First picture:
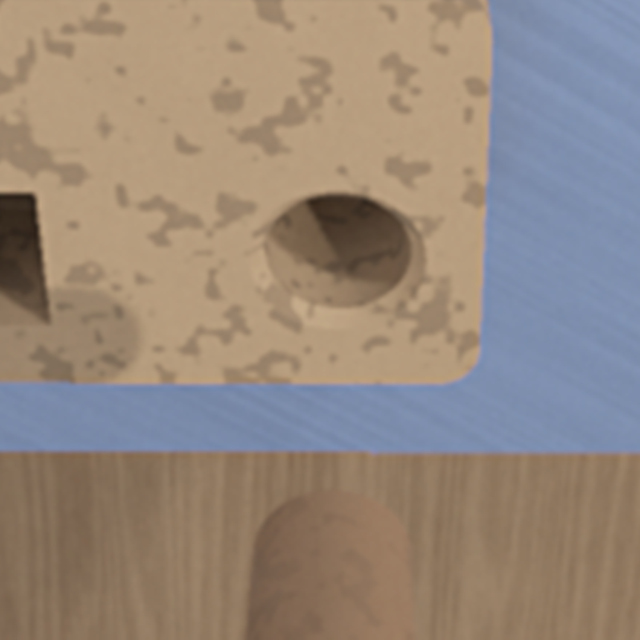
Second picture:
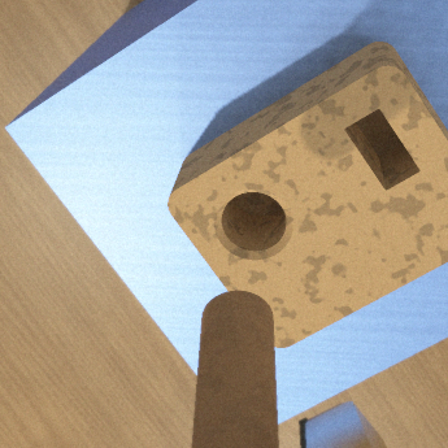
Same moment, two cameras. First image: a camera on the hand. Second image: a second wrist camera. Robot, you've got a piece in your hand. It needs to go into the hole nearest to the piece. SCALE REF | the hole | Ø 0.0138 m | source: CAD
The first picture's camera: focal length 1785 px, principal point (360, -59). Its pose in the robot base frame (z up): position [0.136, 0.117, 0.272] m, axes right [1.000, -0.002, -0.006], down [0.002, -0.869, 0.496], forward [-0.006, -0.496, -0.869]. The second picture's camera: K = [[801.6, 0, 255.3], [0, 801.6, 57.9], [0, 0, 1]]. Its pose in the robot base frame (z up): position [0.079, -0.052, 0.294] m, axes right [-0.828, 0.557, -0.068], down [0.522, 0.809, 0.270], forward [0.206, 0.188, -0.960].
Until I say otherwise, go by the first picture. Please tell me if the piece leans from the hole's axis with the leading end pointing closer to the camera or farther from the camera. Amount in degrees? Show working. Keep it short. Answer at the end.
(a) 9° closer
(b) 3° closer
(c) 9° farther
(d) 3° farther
If it were straight, the piece would be seen about 49° from end-on
It's seen about 40° from end-on
Its rear end leans 49 - 40 = 9° closer to the camera, so its leading end points farther from the camera
=> c
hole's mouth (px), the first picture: (338, 261)
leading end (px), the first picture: (332, 555)
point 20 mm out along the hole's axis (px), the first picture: (333, 417)
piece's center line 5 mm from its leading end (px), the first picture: (331, 601)
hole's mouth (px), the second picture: (253, 224)
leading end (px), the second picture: (237, 319)
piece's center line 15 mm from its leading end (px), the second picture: (236, 387)
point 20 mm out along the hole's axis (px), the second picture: (245, 275)
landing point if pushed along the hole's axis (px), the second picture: (252, 224)
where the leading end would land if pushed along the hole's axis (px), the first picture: (339, 263)
